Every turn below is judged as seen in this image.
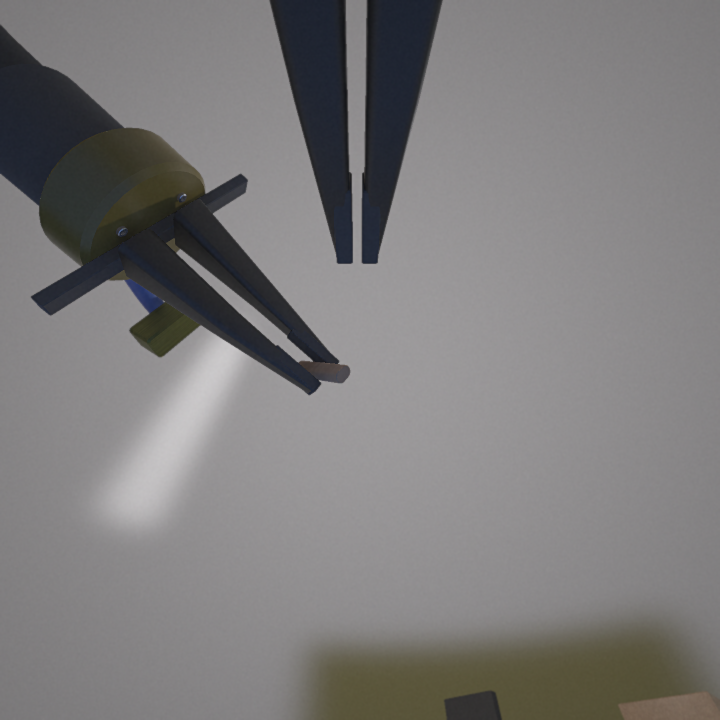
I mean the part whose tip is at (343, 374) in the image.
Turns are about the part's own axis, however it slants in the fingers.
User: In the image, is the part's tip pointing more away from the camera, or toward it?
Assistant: Toward
